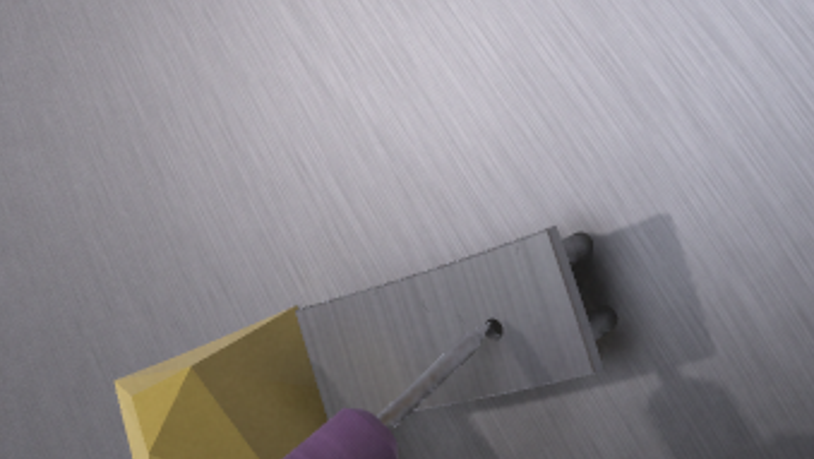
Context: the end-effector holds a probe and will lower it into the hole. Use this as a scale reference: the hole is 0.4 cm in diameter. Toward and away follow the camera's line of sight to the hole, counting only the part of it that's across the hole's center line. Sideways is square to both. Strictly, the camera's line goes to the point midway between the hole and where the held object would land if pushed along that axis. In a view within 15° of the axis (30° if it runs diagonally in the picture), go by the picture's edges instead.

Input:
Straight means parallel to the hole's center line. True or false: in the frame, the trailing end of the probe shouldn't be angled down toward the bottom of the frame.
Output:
True
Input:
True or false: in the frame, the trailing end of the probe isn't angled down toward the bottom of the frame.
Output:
False
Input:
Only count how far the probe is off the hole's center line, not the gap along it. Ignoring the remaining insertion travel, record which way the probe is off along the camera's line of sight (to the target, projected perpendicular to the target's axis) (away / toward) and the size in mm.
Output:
Toward, 1.5 mm
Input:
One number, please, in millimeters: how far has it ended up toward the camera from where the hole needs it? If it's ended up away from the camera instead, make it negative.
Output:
+1.5 mm
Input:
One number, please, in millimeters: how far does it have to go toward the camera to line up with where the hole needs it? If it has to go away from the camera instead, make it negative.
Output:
-1.5 mm
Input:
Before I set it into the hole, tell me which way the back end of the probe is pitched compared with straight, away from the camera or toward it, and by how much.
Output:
Away from the camera by 28°
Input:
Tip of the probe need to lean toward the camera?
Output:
No
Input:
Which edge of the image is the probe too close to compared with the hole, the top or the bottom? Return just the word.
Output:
top
